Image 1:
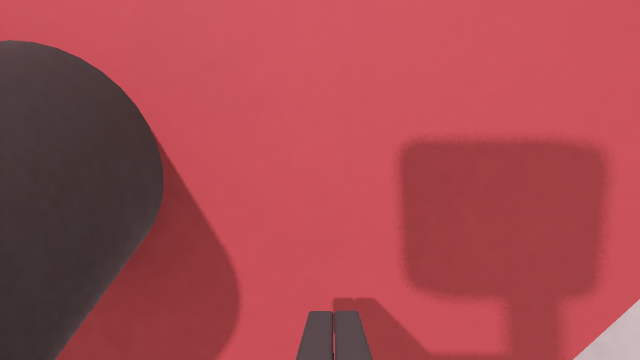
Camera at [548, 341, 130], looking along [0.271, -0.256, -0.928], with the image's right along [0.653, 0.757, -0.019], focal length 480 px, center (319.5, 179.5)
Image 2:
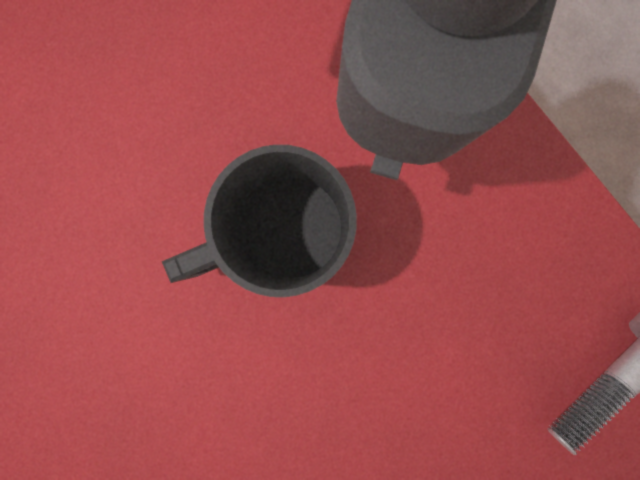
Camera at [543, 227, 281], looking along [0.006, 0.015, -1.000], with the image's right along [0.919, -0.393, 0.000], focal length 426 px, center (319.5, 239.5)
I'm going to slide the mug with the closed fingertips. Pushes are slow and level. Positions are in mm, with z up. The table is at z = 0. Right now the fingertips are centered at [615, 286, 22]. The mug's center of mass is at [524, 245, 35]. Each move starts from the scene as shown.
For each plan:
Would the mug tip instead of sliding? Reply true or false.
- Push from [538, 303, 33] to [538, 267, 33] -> false
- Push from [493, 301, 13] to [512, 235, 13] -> false
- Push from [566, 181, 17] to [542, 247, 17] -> false
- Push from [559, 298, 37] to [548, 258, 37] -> false
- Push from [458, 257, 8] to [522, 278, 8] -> false
